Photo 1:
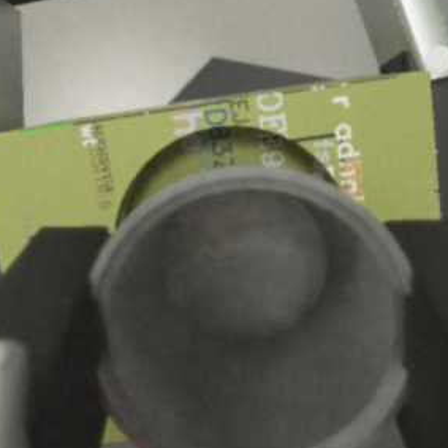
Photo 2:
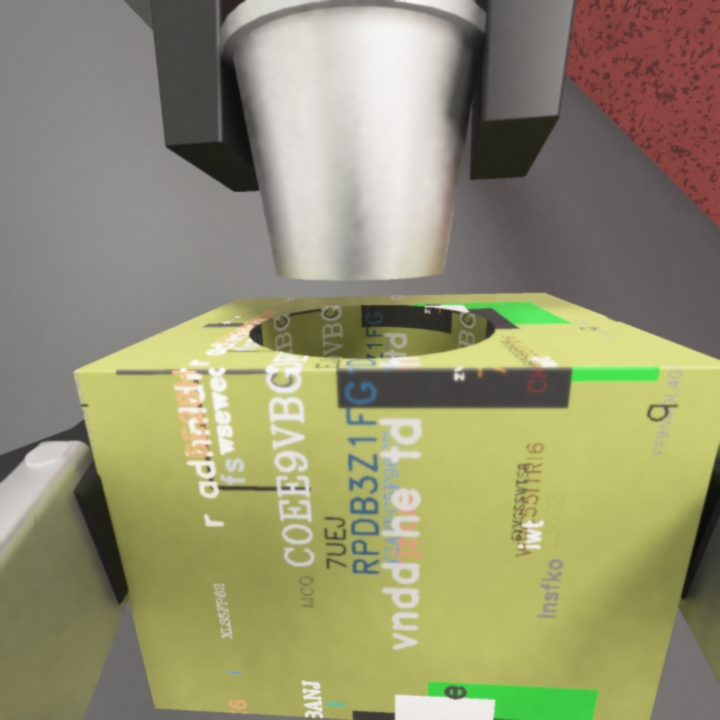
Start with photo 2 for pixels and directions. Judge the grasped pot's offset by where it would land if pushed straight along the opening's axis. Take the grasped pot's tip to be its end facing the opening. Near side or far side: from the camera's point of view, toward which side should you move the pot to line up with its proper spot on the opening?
Near side

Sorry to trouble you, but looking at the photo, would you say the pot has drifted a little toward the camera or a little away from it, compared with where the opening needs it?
away

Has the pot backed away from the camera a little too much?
Yes

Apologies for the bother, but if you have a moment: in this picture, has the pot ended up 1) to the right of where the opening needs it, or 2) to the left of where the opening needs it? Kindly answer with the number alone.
2

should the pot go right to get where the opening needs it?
yes
